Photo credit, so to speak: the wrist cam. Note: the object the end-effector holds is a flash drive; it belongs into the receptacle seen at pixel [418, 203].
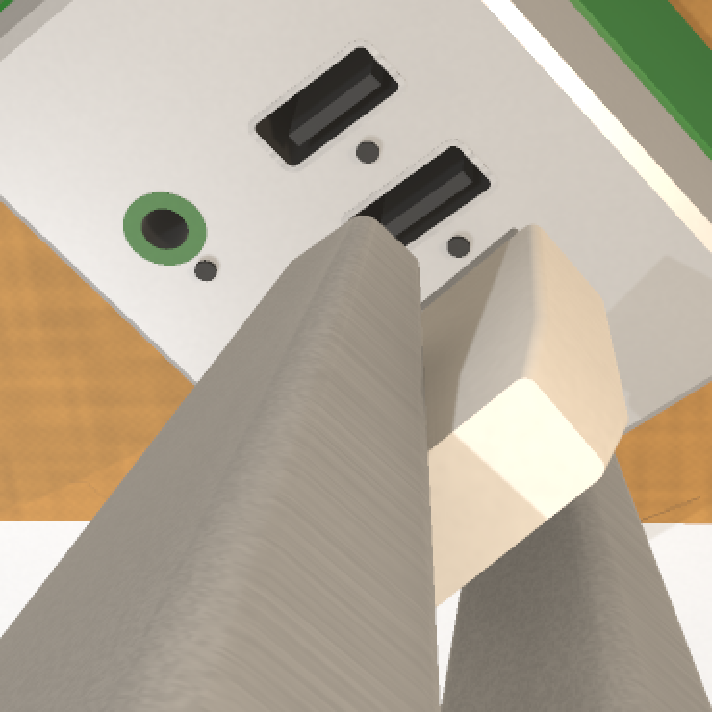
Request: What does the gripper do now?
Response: Swing the flash drive's tail end 19.6 degrees to the far side, pivoting on its tip. Shift the flash drive 5.0 mm left and 5.8 mm to the far side. Then slide it straight in.
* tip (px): (471, 300)
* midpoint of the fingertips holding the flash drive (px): (453, 347)
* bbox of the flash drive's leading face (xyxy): [389, 225, 554, 373]
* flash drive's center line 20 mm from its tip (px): (464, 381)
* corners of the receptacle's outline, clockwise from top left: (344, 222), (454, 143), (493, 184), (383, 261)
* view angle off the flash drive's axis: 14.3 degrees
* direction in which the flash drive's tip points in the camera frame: [0.10, -0.09, 0.99]
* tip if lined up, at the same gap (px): (398, 356)
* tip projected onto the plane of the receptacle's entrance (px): (482, 152)
